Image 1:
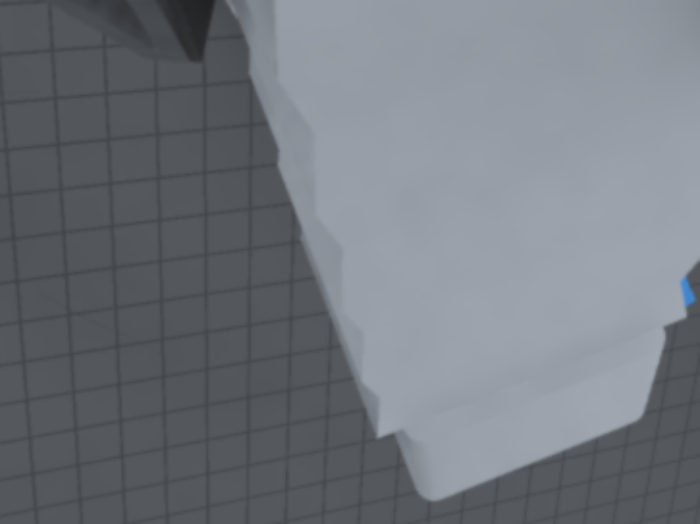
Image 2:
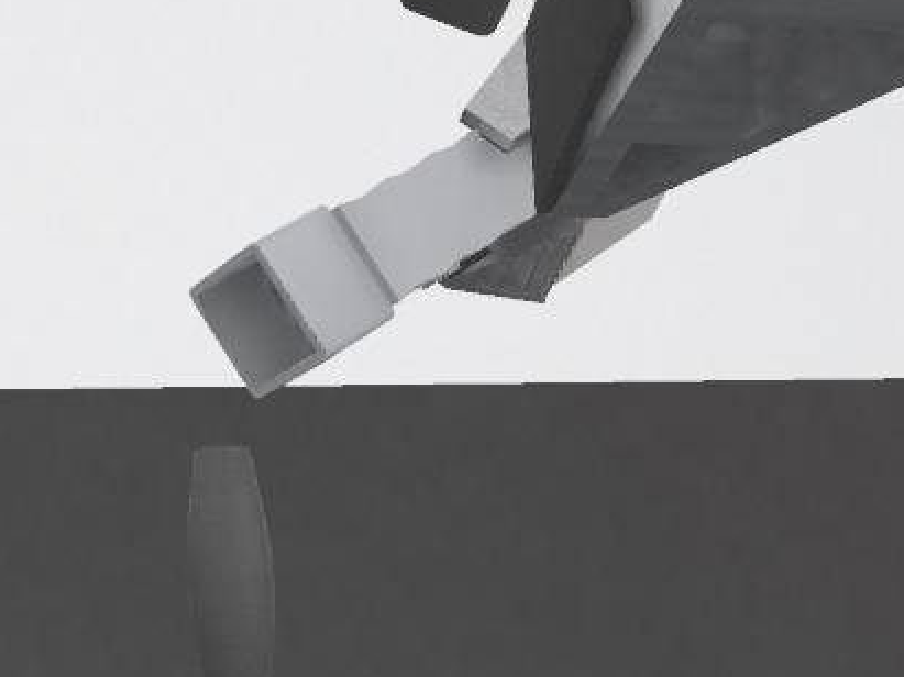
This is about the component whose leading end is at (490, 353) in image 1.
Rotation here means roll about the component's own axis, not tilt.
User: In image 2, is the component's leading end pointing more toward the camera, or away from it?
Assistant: Toward
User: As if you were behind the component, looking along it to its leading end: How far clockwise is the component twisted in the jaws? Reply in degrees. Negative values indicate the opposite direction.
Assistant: -27
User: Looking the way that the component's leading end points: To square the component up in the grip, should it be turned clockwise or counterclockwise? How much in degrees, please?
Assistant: Clockwise, 27°
